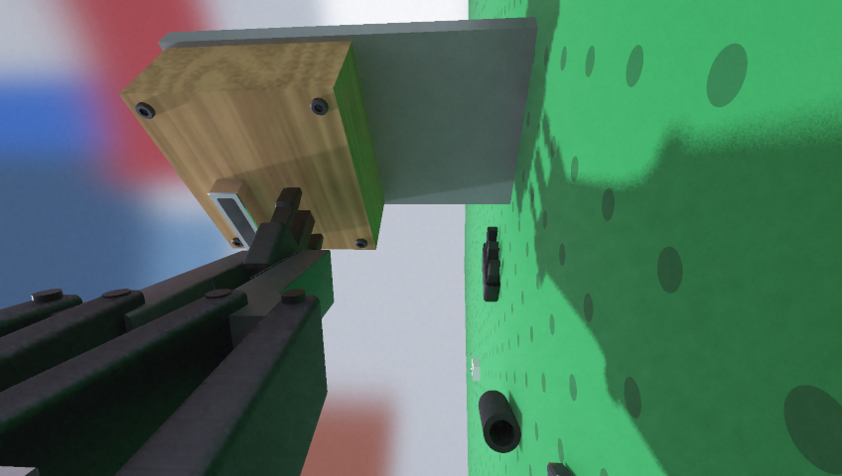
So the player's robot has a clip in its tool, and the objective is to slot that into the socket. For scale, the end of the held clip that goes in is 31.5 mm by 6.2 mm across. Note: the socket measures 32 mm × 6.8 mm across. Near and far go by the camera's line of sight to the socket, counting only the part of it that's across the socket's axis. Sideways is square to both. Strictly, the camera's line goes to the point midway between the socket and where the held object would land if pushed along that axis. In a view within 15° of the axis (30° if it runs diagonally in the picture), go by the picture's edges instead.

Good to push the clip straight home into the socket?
No. Shift the clip 19 mm to the left and 21 mm further from the camera. Then push it straight in.

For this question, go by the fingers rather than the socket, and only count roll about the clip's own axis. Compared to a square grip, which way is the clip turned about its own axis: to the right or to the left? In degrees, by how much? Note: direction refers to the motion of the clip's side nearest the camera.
left, 1°

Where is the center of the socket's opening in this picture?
(243, 226)

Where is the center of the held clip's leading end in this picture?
(304, 215)

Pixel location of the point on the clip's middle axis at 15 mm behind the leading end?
(294, 246)

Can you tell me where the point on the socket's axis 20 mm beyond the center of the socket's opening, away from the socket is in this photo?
(223, 268)

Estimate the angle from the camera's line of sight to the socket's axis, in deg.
56°

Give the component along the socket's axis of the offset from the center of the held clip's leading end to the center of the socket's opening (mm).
0 mm

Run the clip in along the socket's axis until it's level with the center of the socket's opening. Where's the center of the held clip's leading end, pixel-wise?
(305, 214)
